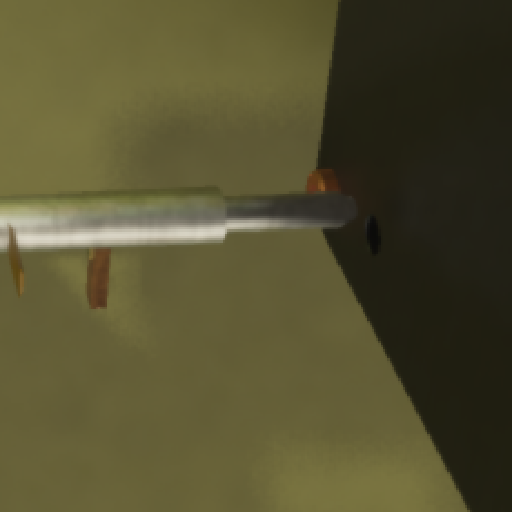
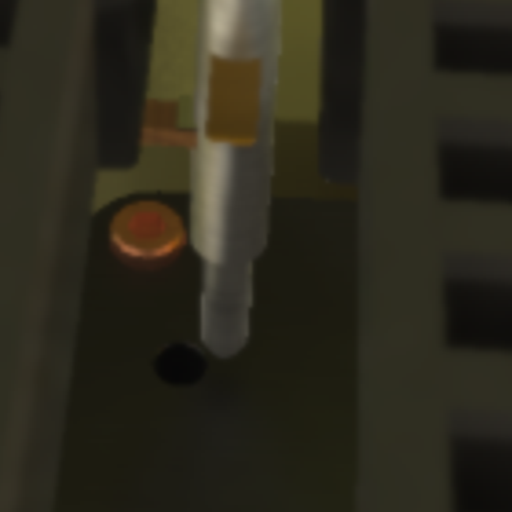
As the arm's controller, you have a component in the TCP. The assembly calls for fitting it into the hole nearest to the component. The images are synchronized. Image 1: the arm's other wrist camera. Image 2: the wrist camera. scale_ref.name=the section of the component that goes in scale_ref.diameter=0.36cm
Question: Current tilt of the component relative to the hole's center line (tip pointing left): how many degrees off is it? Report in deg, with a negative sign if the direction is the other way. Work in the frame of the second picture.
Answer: 1

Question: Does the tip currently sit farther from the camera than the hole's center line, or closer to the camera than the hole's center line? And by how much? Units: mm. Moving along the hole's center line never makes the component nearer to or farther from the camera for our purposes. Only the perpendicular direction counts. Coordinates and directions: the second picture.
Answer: 0 mm

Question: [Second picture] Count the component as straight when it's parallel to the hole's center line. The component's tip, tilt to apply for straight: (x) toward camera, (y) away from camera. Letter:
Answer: x
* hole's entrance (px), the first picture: (372, 235)
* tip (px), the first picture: (353, 208)
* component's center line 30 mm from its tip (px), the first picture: (38, 222)
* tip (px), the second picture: (223, 346)
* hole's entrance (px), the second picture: (180, 363)
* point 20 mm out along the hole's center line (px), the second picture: (182, 176)
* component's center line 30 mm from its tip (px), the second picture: (236, 65)
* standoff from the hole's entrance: 2 mm
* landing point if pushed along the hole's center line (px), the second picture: (223, 366)
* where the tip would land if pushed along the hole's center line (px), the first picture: (377, 207)

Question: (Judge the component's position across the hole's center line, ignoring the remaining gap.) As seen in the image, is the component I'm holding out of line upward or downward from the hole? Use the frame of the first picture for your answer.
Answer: upward

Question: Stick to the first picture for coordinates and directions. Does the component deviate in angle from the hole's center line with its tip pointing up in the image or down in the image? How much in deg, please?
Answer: up, 1 degree

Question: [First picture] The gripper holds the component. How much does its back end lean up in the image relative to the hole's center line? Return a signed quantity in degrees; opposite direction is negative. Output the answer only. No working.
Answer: -1
